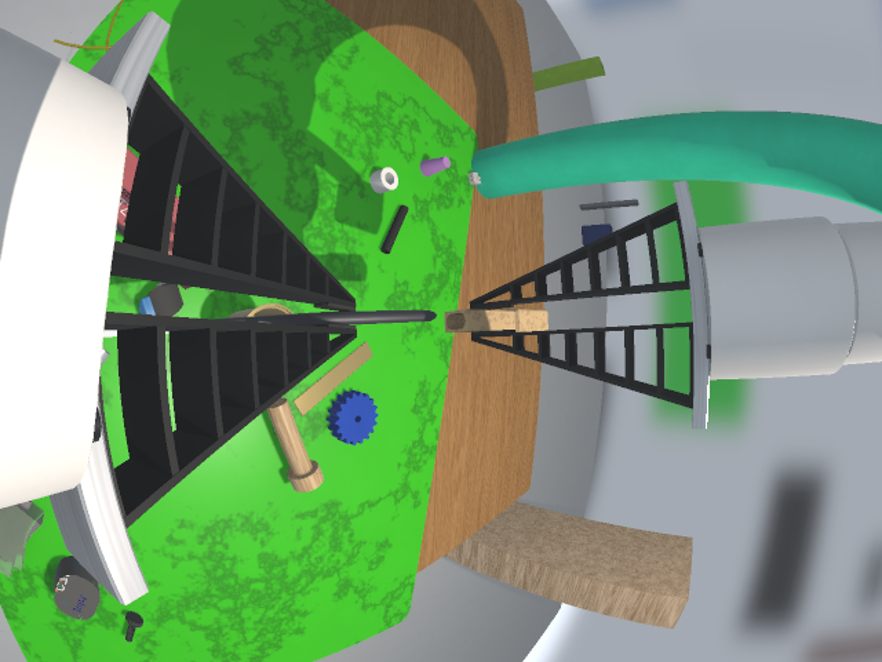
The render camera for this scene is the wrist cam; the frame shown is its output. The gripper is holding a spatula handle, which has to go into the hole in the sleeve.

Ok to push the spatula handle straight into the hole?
Not yet. Twist the spatula handle 8° anticlockwise, as seen from its tail end. Shift the spatula handle 2.8 mm toward the bottom of the picture and 2.7 mm away from the viewer. Then push it straight in.
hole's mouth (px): (455, 321)
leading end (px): (431, 315)
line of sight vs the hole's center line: 49°
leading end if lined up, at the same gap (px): (428, 321)
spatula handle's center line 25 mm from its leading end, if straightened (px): (384, 314)
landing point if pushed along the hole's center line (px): (459, 315)
